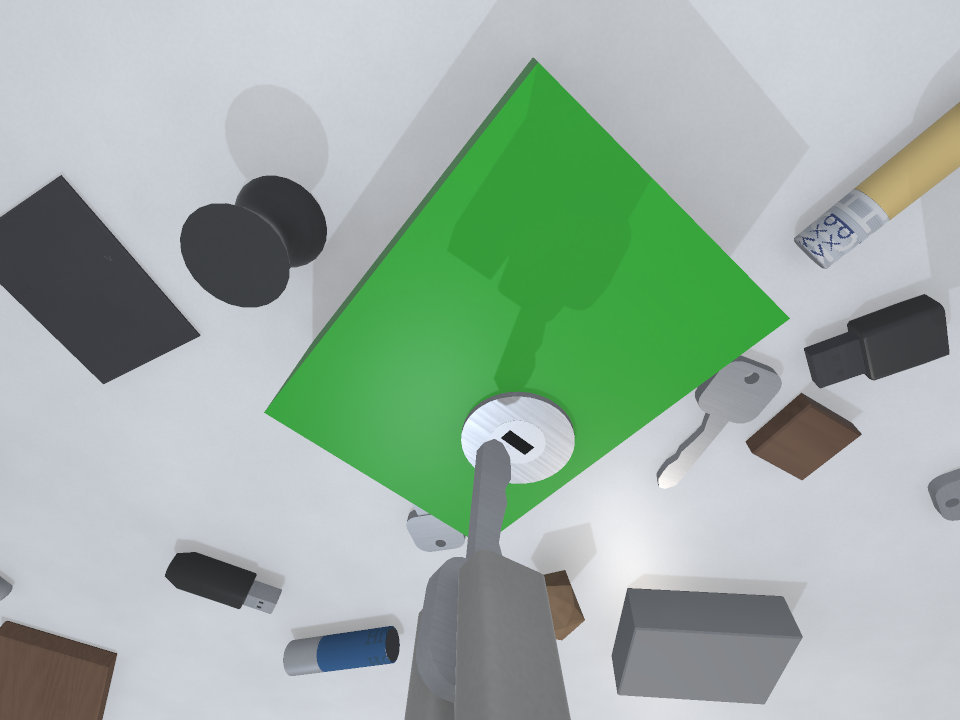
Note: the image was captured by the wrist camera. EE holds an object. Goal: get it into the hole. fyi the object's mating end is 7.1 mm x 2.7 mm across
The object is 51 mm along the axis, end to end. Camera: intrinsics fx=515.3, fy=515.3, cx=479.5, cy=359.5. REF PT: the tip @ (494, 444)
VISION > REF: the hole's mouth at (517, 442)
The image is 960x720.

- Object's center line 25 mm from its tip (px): (489, 540)
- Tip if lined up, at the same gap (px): (517, 467)

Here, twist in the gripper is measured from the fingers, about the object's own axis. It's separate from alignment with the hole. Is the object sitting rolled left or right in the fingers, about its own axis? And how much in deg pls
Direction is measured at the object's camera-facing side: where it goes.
0°

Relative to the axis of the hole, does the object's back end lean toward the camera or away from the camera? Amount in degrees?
0°
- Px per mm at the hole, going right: 4.3

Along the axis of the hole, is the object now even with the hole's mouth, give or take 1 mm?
No
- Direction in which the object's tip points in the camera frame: [0.06, -0.52, 0.85]
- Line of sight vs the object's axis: 41°

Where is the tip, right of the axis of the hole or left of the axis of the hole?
Left

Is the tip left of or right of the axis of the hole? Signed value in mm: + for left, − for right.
5
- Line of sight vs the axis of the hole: 41°

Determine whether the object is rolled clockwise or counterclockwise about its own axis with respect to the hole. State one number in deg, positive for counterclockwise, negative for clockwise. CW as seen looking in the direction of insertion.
7

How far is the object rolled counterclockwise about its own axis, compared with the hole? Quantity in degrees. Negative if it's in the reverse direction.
7
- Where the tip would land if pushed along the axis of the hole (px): (496, 420)

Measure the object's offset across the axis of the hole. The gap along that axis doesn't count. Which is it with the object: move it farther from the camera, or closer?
Move it farther from the camera, 6 mm.
